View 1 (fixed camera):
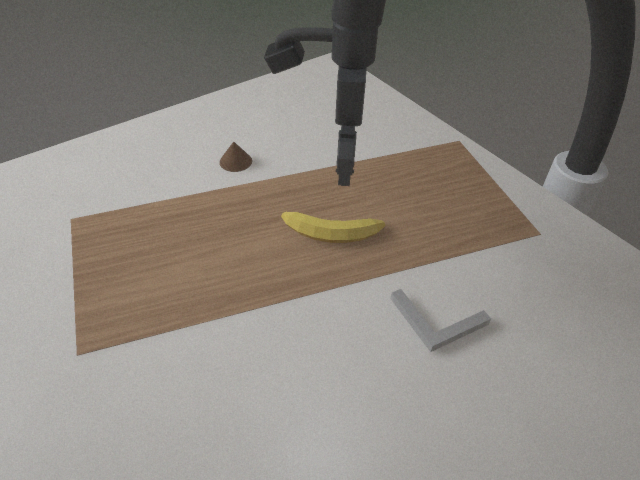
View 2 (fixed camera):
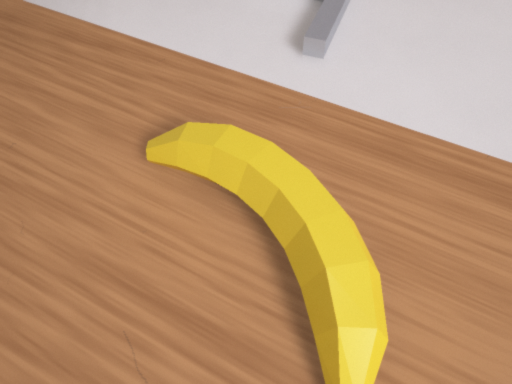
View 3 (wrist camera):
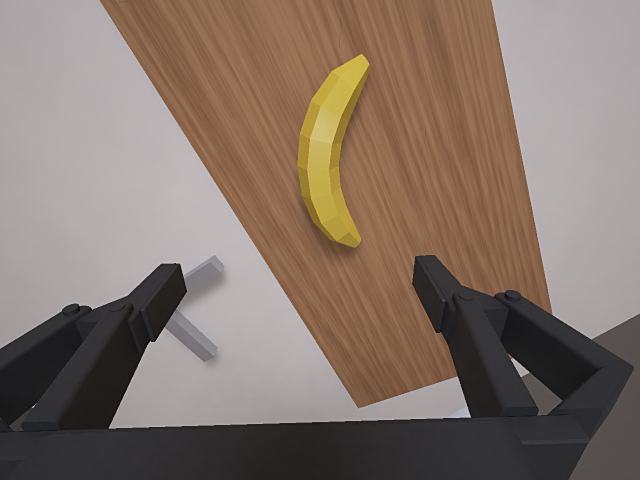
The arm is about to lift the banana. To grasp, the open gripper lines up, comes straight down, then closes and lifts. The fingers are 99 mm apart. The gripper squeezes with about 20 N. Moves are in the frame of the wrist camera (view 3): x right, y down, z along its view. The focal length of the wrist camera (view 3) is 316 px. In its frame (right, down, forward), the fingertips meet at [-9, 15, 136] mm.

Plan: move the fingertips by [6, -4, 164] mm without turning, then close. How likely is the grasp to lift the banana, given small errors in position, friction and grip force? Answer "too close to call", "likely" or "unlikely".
unlikely

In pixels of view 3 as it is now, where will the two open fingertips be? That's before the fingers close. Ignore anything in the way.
[264, 252] and [368, 249]

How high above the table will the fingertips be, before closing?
15 mm

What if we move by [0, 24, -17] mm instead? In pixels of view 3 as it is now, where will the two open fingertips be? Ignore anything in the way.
[164, 345] and [426, 337]

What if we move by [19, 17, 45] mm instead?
[251, 298] and [423, 293]

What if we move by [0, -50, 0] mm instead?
[184, 162] and [413, 155]
